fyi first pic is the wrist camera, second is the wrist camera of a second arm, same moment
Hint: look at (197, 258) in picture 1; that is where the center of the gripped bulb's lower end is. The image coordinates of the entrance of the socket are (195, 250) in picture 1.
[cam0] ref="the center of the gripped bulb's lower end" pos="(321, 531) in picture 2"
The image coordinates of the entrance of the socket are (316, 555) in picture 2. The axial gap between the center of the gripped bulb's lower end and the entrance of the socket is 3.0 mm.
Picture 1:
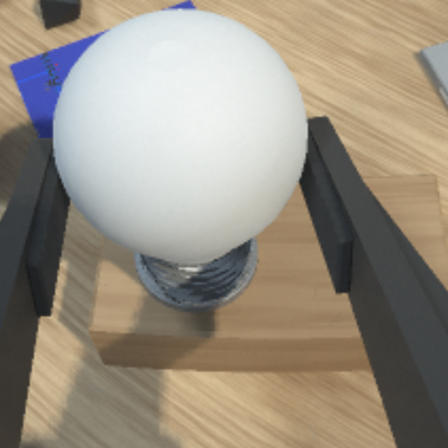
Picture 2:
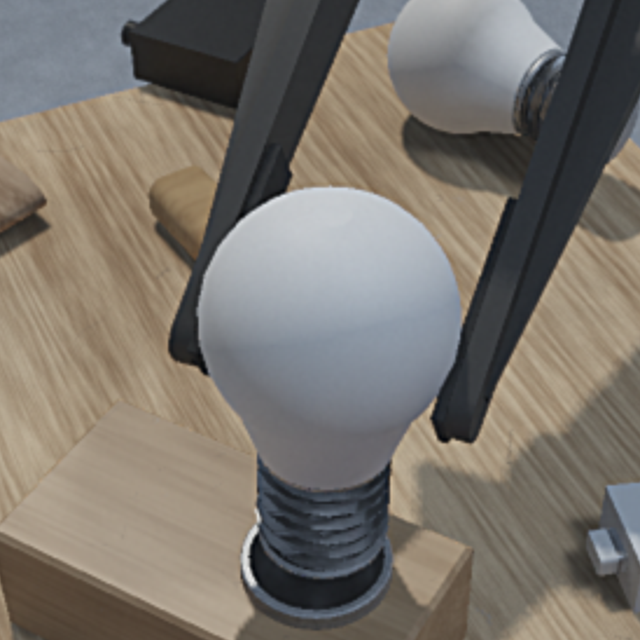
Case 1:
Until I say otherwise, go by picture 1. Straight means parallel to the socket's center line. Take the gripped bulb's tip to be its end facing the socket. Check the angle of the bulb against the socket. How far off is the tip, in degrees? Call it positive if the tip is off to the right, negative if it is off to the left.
+2°
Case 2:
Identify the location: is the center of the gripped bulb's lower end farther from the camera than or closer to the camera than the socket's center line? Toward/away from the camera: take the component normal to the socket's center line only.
closer
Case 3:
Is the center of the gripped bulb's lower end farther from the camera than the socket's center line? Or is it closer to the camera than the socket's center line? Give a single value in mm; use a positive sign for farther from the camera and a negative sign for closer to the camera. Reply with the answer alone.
-3.6
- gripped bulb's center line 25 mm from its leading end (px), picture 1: (190, 210)
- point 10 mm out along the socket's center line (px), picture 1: (194, 232)
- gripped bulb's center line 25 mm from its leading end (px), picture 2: (325, 441)
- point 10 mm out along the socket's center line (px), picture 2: (315, 521)
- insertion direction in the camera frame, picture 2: [0.02, 0.72, 0.70]
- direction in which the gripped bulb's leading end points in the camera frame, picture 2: [-0.02, 0.72, 0.69]
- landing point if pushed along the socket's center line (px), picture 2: (321, 542)
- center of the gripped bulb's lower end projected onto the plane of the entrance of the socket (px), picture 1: (198, 263)
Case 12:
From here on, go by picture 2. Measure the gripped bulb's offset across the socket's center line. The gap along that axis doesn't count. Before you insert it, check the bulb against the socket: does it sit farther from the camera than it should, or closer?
Farther
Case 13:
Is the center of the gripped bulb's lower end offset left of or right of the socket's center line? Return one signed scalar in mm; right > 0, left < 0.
1.1
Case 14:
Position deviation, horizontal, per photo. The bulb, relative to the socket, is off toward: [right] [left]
Right
